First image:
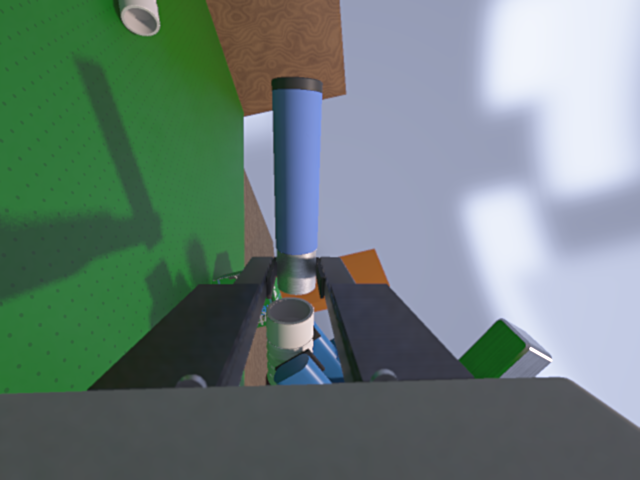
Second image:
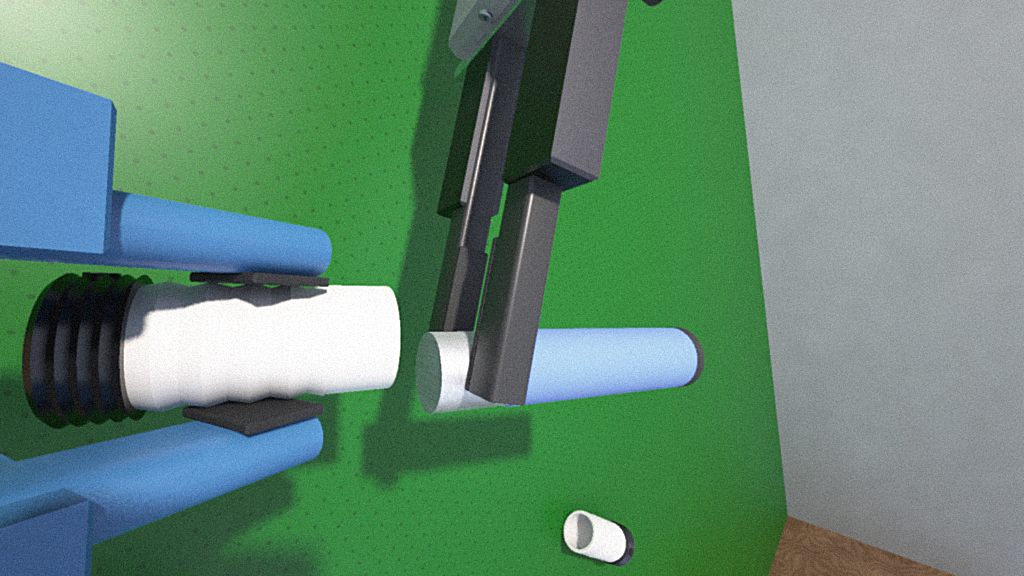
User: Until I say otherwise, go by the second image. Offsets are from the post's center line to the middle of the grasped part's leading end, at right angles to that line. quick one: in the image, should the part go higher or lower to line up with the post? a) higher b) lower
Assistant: b

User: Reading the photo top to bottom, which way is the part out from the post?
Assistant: Toward the top

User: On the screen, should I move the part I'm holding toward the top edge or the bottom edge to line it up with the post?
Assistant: bottom

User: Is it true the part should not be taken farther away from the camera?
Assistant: Yes

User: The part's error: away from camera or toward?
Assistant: Away from the camera.
